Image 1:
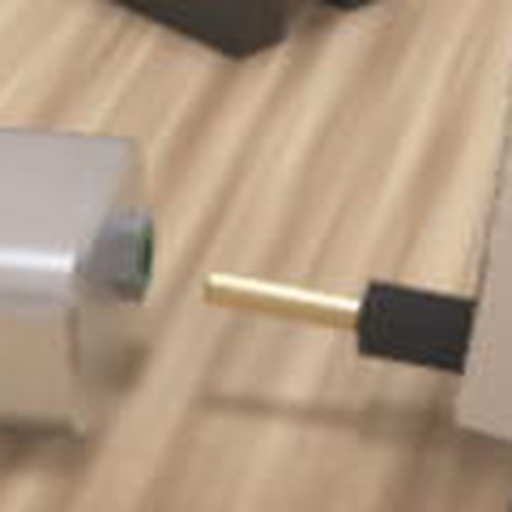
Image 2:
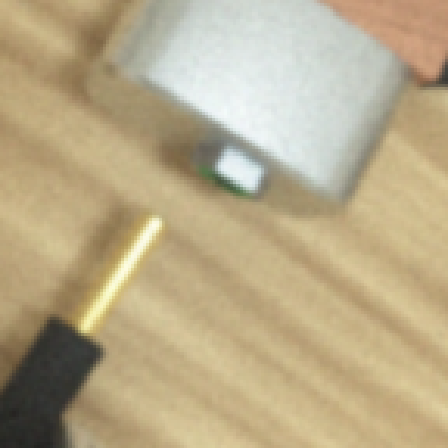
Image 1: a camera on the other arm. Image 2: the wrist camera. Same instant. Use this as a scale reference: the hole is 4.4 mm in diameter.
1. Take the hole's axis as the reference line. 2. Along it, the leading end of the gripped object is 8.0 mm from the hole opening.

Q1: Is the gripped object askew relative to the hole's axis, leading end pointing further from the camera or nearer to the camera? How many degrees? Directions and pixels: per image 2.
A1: Nearer, 4.1°
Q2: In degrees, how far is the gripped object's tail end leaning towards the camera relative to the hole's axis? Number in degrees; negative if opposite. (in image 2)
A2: -4.1
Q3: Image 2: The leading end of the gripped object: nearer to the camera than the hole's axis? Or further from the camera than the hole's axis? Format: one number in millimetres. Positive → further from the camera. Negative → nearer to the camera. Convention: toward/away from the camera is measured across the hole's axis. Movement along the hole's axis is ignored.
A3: -0.9
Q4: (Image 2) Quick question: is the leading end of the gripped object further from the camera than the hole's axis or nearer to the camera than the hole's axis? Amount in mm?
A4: Nearer, 0.9 mm
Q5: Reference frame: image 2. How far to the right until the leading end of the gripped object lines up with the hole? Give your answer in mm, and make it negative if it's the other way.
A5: 5.3
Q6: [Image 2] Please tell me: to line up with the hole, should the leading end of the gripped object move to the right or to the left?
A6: Right
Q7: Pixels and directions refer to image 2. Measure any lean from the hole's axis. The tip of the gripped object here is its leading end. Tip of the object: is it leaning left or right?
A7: Right.
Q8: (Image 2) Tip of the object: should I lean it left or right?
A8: Left.
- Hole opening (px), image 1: (146, 256)
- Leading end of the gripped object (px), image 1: (207, 286)
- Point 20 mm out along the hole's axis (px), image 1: (319, 269)
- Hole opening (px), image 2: (224, 182)
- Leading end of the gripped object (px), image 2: (158, 215)
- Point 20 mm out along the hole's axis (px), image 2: (148, 318)
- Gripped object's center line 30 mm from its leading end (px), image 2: (27, 410)
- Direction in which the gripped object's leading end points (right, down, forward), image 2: [0.55, -0.82, -0.15]
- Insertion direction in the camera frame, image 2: [0.49, -0.87, -0.08]
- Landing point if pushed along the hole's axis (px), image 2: (188, 160)
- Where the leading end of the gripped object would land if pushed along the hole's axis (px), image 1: (137, 280)
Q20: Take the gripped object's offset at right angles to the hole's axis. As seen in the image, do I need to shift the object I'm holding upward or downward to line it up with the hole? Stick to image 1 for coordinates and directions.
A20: upward
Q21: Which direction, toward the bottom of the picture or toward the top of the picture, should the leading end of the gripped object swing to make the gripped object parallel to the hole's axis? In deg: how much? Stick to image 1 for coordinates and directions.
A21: Down, 6.3°
